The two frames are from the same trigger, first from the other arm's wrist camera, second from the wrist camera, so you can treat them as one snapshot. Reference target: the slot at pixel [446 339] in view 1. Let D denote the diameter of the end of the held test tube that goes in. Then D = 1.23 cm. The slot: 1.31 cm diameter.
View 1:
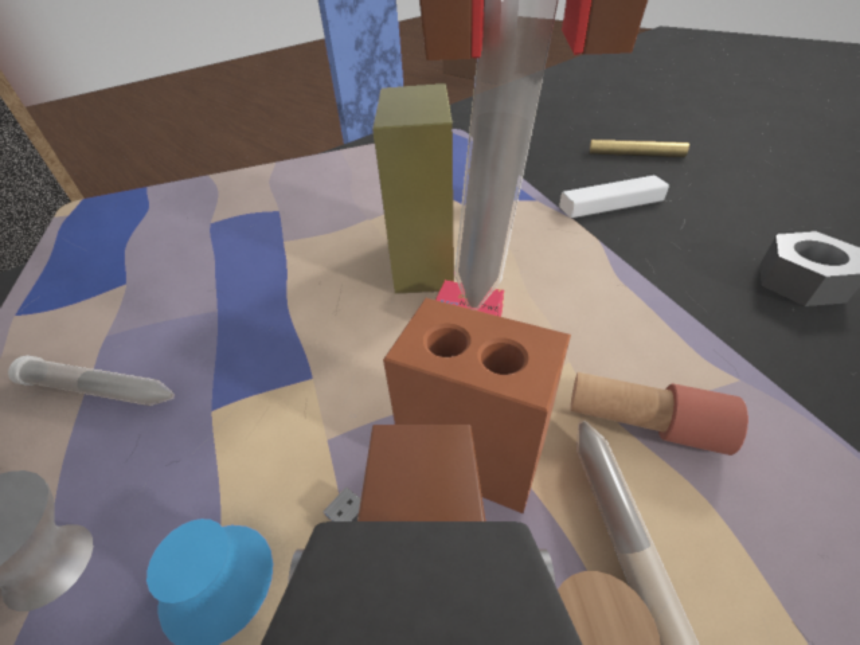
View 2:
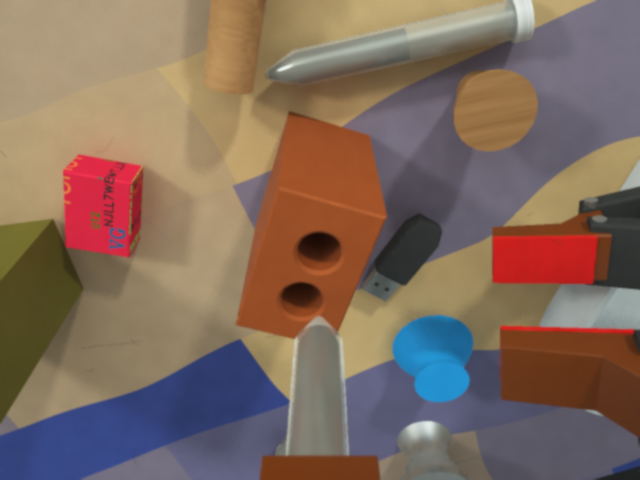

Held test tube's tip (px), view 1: (473, 306)
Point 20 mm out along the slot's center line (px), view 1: (445, 290)
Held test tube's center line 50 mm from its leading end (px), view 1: (502, 115)
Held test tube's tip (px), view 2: (318, 320)
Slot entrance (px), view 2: (301, 302)
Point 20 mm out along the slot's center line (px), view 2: (299, 346)
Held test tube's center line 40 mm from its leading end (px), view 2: (317, 430)
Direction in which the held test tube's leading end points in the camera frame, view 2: [0.01, -0.43, 0.90]
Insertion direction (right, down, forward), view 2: [0.00, -0.51, 0.86]
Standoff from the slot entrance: 19.1 mm
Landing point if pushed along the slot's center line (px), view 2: (319, 280)
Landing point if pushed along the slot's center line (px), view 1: (471, 353)

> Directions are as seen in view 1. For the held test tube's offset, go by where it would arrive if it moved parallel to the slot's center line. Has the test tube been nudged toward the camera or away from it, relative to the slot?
Toward it

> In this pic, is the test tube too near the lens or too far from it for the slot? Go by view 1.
Too near

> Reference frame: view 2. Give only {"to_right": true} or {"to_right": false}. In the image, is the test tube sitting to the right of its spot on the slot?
{"to_right": true}
